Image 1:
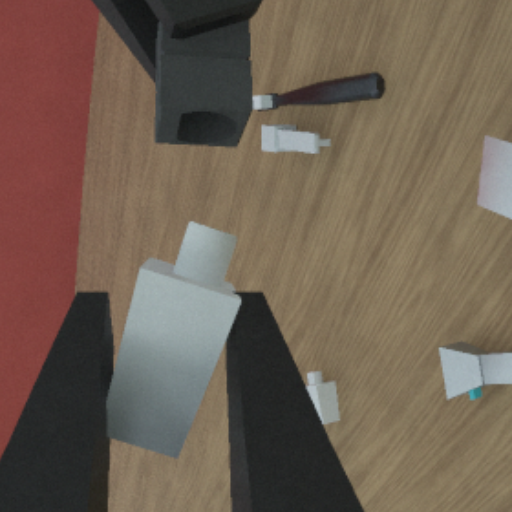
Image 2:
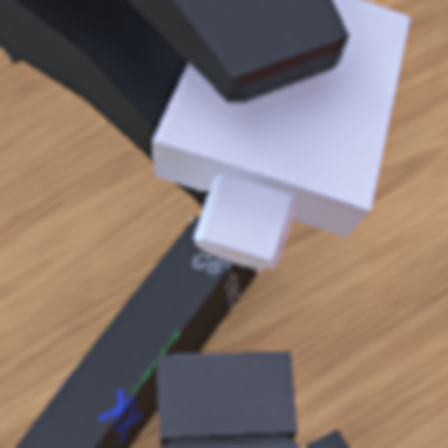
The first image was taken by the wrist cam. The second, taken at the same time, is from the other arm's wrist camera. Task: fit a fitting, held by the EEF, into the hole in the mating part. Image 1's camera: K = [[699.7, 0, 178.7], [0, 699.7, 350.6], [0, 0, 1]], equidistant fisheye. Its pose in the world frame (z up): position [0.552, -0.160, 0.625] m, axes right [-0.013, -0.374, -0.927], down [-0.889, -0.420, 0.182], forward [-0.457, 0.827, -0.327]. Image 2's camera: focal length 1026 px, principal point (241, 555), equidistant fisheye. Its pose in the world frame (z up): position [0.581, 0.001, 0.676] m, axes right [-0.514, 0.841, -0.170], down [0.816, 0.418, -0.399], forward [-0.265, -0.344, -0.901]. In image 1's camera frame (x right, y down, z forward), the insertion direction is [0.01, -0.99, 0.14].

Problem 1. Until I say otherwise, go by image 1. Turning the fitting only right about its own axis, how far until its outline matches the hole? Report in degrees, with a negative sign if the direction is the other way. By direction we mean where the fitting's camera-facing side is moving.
3
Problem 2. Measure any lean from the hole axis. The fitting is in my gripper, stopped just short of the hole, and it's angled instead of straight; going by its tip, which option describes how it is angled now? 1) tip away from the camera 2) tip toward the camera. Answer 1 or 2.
2
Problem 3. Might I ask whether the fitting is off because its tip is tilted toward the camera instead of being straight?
Yes
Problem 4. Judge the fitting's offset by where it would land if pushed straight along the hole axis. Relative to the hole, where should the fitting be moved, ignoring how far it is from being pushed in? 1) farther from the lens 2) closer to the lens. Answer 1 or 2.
2
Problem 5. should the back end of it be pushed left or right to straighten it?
right
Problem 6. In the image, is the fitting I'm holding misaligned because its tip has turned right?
Yes
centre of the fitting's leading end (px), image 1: (207, 226)
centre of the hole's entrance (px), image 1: (201, 128)
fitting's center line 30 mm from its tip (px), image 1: (152, 394)
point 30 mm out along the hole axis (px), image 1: (201, 301)
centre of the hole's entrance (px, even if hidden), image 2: (221, 375)
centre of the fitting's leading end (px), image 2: (235, 254)
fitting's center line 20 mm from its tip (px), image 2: (282, 111)
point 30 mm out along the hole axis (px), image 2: (208, 160)
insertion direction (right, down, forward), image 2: [0.06, 0.98, -0.19]
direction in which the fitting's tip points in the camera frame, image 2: [-0.30, 0.95, 0.07]
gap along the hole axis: 16.8 mm
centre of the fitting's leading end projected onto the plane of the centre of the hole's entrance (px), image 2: (243, 378)
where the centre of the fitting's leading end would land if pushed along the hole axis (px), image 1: (206, 135)
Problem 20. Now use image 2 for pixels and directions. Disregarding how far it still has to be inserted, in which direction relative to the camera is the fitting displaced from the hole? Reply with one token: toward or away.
away
